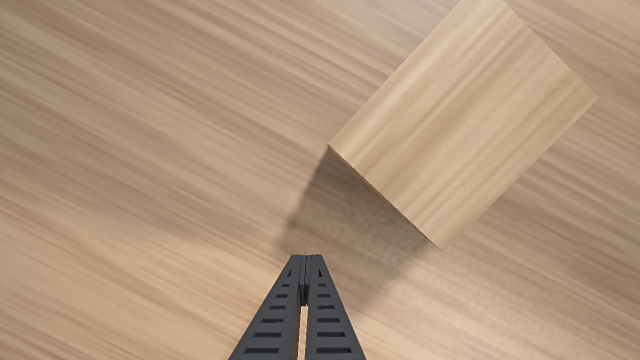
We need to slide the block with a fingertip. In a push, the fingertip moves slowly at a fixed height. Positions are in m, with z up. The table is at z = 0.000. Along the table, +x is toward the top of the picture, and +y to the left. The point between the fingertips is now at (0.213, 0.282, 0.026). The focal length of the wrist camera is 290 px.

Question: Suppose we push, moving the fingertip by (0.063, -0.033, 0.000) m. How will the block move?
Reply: It slides, and turns clockwise by about 15° (seen from above).

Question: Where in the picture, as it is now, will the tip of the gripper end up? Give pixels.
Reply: (380, 129)

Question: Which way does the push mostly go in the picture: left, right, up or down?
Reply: up

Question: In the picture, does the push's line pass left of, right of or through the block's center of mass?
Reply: Left of it
